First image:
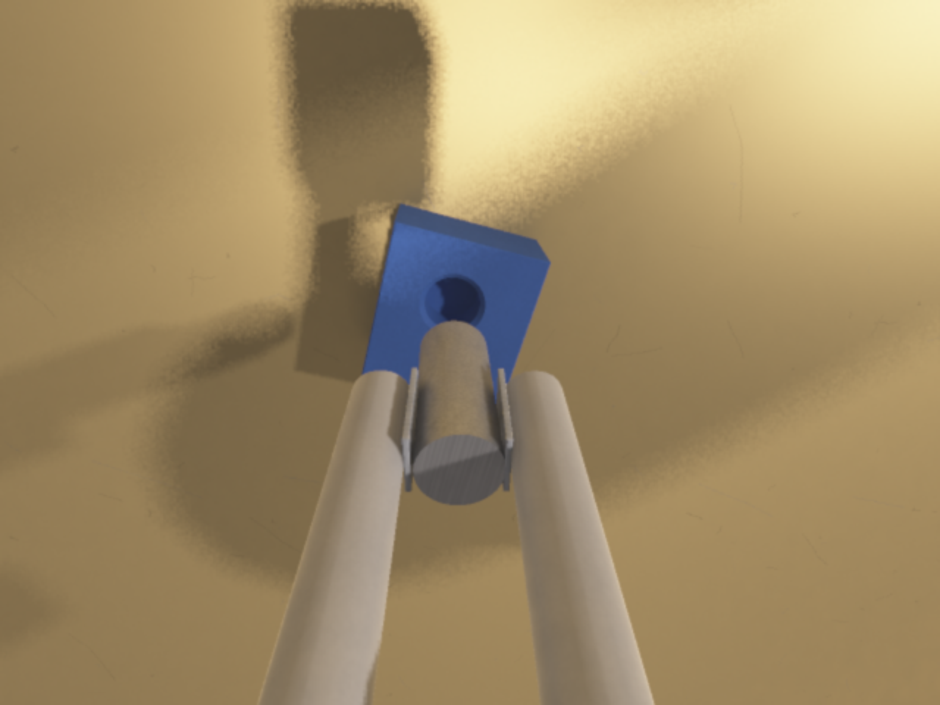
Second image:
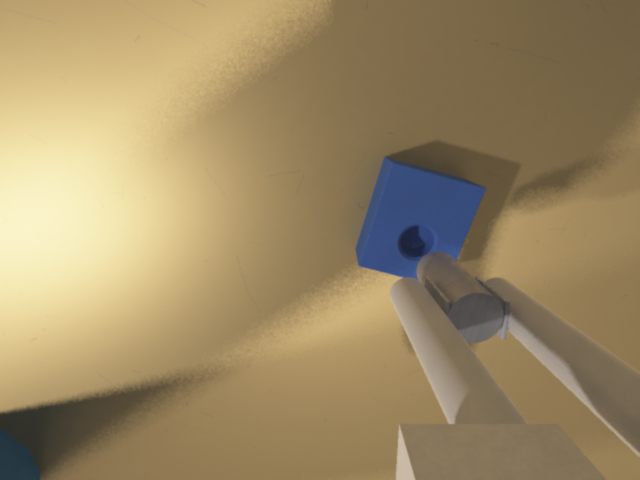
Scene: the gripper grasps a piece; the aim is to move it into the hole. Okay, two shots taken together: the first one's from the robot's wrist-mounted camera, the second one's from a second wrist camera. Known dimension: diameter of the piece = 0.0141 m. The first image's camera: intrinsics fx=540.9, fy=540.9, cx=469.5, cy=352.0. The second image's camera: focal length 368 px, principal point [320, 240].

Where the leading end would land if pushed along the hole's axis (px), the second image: [418, 244]
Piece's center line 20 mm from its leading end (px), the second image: [454, 292]
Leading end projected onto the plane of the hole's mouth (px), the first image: [450, 302]
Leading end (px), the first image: [453, 351]
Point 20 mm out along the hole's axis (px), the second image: [429, 259]

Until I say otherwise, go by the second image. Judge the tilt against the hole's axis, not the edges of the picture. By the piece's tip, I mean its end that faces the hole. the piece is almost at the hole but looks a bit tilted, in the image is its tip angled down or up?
its tip is angled down.

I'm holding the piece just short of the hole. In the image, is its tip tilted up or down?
Down
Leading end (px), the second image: [436, 270]
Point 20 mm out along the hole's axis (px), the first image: [454, 337]
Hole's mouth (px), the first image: [452, 305]
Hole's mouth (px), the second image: [417, 242]

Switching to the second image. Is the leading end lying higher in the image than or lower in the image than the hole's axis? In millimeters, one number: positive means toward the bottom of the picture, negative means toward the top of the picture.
1

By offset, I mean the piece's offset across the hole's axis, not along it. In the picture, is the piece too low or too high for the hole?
It's too low in the picture.
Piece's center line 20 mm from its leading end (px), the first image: [456, 406]
